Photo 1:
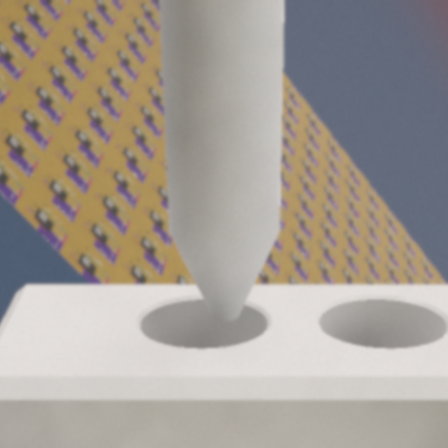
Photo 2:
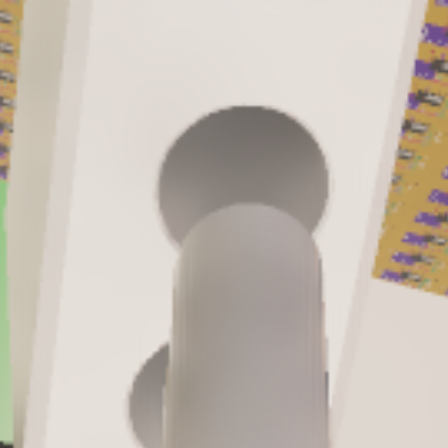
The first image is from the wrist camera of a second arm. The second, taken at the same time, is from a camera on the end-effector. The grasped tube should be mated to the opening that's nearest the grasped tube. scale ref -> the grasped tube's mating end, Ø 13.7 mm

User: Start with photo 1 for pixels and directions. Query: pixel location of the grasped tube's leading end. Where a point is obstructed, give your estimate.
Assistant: (225, 315)
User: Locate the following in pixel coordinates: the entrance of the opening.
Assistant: (203, 320)
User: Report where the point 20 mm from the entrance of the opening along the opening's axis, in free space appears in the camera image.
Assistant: (200, 168)
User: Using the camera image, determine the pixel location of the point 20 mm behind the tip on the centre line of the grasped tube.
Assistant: (223, 170)
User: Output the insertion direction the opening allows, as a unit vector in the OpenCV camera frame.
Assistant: [0.00, 0.88, 0.47]
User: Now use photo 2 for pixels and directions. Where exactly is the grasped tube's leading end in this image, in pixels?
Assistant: (249, 221)
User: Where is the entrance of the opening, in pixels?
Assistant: (244, 192)
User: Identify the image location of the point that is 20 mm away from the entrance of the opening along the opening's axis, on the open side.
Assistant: (267, 281)
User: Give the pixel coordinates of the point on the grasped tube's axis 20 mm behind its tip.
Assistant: (248, 310)
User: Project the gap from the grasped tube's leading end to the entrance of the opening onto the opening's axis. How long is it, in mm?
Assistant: 0 mm
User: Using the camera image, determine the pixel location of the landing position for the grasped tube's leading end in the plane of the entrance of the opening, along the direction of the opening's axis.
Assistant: (249, 220)
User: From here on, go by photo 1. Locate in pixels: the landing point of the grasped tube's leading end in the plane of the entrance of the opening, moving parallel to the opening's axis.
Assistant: (225, 317)
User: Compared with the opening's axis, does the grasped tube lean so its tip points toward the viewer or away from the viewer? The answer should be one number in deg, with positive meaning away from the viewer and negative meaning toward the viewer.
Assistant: 6
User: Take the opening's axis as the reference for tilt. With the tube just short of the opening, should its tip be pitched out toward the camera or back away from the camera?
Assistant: Out toward the camera
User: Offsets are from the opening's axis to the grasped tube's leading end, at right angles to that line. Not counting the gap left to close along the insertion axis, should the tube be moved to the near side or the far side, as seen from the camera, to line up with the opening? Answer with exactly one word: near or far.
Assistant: near
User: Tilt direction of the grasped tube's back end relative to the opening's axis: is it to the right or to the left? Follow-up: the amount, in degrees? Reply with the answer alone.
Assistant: 0°
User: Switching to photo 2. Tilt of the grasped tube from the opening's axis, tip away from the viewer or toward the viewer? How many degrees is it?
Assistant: 2° away
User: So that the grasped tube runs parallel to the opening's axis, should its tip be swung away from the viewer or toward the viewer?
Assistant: Toward
